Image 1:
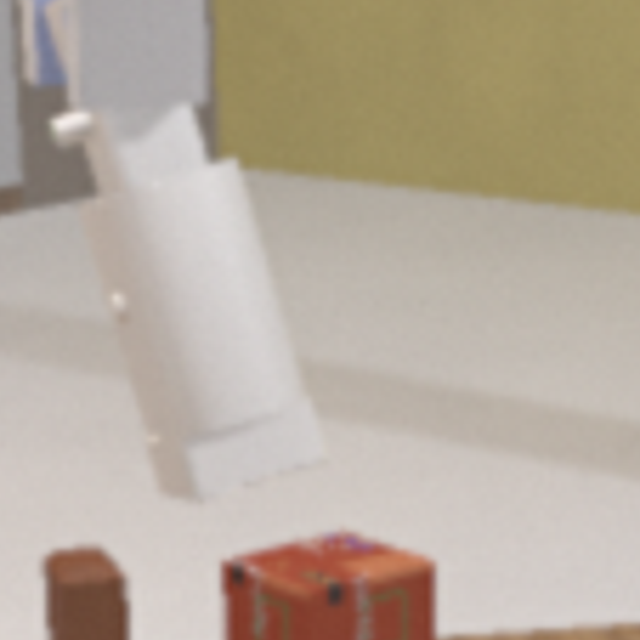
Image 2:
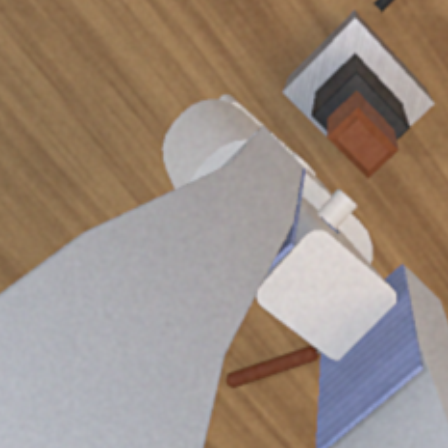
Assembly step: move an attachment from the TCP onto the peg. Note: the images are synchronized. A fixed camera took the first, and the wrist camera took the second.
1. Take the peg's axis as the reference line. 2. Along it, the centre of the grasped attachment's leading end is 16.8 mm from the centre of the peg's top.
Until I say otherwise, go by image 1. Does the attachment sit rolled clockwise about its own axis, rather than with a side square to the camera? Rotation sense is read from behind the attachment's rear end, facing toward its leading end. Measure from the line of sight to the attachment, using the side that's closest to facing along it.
No
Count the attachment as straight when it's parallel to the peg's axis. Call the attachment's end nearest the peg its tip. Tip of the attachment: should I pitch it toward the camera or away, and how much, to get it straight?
Away, 9°
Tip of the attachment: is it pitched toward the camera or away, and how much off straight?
Toward, 9°
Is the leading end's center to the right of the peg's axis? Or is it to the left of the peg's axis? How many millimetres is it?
27.0 mm right
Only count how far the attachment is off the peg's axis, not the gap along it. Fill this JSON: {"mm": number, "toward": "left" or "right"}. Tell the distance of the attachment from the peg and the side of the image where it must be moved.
{"mm": 27.0, "toward": "left"}
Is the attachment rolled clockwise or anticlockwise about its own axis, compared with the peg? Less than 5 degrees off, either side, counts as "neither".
neither
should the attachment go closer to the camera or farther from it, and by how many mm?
farther from the camera, 15.7 mm
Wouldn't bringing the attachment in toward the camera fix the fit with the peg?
No
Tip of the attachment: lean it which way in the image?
Left
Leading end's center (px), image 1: (242,477)
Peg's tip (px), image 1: (84,556)
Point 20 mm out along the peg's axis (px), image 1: (78,442)
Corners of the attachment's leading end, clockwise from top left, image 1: (159,496), (286,454), (330,458), (196,502)
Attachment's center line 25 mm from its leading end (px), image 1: (198,330)
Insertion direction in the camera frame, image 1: [0.04, 0.95, 0.30]
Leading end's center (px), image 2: (236,164)
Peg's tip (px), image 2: (363,145)
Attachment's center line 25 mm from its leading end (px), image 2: (256,193)
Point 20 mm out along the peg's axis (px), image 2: (365,165)
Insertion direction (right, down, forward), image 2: [-0.01, -0.38, 0.92]
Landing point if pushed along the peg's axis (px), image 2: (244,147)
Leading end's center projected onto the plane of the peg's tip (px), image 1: (246,576)
